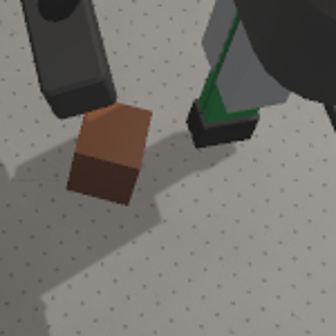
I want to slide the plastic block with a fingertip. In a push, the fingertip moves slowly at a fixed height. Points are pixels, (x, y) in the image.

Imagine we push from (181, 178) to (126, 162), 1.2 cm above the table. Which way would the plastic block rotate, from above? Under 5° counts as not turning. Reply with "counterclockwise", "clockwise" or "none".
none
